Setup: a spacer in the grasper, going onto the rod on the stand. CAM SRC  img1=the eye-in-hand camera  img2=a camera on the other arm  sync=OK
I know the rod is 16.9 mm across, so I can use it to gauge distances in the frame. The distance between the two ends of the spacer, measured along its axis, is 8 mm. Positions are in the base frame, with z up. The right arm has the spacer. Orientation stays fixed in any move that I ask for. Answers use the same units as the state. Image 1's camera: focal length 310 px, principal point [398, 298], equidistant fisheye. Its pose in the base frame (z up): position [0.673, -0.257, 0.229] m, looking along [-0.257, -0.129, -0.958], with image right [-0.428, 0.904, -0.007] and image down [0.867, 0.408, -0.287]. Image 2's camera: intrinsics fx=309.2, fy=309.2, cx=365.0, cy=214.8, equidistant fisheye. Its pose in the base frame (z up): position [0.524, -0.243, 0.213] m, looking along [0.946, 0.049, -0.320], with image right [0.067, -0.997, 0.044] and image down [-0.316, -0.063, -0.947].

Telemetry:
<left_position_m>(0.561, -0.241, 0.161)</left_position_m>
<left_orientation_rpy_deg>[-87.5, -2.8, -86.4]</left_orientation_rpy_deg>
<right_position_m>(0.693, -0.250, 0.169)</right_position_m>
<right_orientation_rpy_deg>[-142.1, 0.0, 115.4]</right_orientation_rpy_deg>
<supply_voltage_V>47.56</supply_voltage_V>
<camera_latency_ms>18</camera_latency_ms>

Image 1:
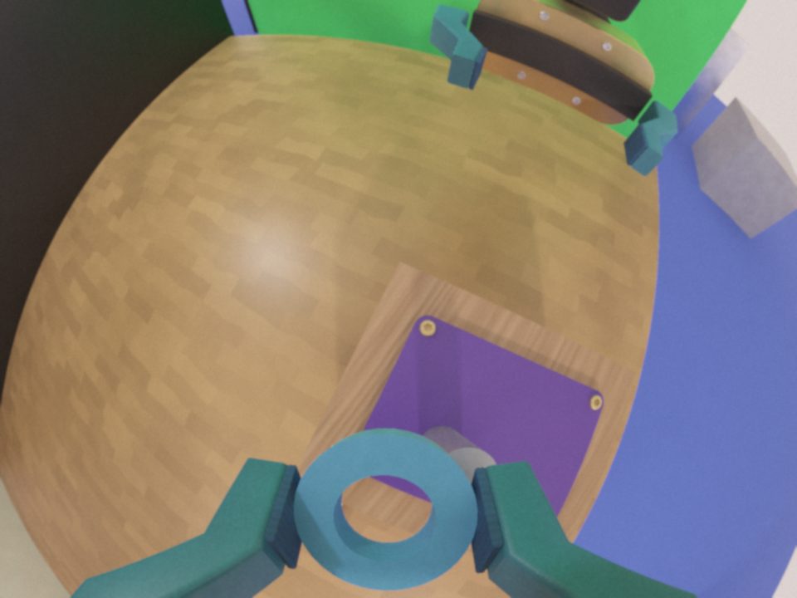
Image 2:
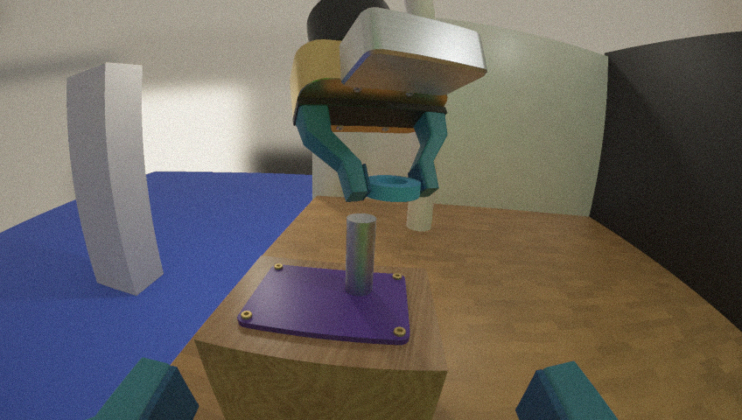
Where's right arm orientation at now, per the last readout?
[-142.1, 0.0, 115.4]
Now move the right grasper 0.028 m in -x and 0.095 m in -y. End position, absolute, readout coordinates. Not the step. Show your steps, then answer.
Now at (0.693, -0.250, 0.169)
Move by (-0.028, -0.095, 0.000)
x: 0.693 - 0.028 = 0.665
y: -0.250 - 0.095 = -0.345
z: 0.169 + 0.000 = 0.169
So: (0.665, -0.345, 0.169)
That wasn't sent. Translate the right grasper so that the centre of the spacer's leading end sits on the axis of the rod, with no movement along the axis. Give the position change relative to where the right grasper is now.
(-0.009, 0.016, 0.000)
